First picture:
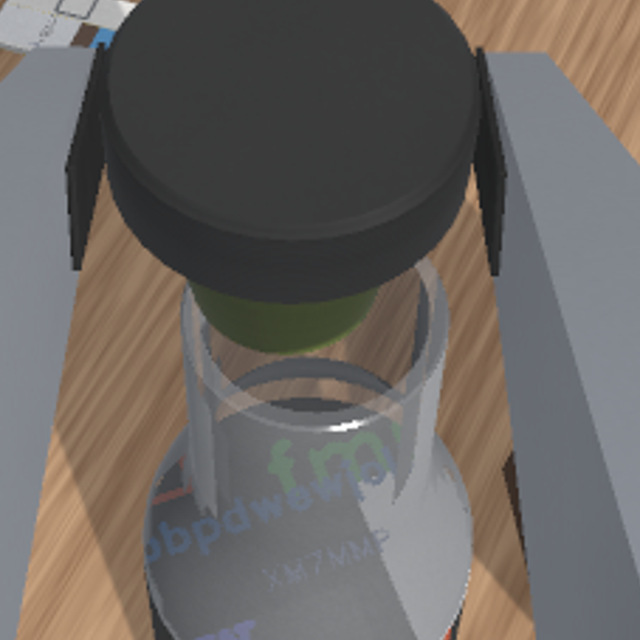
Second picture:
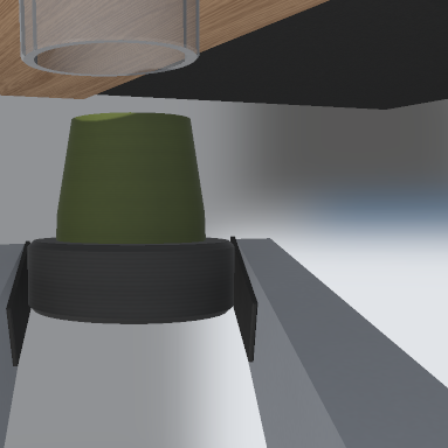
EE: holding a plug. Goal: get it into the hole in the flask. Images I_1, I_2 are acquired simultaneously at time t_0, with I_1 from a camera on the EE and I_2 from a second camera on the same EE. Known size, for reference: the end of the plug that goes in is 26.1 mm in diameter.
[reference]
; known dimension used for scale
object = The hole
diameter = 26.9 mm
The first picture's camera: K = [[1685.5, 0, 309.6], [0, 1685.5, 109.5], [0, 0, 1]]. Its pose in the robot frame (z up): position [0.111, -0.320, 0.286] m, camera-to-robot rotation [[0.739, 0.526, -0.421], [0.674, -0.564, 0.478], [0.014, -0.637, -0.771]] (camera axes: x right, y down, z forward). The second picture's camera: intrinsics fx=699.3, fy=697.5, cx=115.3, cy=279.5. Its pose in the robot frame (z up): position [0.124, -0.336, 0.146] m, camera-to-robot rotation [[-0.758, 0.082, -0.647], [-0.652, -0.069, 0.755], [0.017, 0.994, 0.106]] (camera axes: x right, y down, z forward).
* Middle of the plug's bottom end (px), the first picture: [284, 273]
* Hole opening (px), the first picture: [314, 310]
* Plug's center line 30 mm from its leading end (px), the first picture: [290, 98]
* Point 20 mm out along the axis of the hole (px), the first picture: [317, 208]
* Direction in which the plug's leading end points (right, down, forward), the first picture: [-0.03, 0.64, 0.77]
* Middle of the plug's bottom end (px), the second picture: [130, 120]
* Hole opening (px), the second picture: [110, 60]
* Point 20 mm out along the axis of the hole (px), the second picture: [112, 174]
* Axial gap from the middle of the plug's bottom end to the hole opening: 11 mm
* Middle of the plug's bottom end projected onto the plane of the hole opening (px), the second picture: [130, 57]
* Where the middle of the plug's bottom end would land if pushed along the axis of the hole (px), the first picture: [284, 325]
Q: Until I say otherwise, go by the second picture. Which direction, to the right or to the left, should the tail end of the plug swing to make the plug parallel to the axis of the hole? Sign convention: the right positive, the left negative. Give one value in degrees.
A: 1
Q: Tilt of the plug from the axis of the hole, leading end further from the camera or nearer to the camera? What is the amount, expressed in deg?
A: 0 deg
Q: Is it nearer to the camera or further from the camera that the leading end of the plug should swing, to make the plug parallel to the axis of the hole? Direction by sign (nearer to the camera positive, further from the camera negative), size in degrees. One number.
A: 0
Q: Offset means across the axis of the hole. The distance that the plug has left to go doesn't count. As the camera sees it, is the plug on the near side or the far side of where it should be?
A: the near side
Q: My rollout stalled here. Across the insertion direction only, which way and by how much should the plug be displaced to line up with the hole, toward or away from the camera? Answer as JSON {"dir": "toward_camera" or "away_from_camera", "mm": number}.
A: {"dir": "away_from_camera", "mm": 2}
